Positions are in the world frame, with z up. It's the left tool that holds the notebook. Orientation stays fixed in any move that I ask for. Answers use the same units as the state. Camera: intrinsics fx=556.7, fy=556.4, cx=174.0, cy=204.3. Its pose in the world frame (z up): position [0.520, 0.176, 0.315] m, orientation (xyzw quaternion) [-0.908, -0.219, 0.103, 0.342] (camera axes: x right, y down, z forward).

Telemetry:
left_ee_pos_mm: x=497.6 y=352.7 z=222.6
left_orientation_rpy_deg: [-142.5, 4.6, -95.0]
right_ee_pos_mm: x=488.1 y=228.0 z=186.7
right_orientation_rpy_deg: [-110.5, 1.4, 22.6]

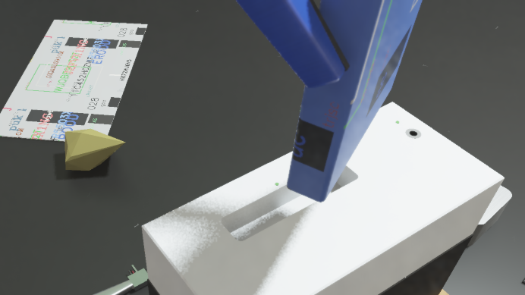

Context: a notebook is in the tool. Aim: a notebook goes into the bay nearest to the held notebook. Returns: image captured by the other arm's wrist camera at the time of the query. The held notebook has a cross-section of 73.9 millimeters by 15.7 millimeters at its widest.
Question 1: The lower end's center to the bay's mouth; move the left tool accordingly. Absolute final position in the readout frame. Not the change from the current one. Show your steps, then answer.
Now at x=497.6 y=352.7 z=222.6
Move by x=-16.4 y=2.5 z=-48.0
x: 497.6 - 16.4 = 481.2
y: 352.7 + 2.5 = 355.2
z: 222.6 - 48.0 = 174.6
So: x=481.2 y=355.2 z=174.6
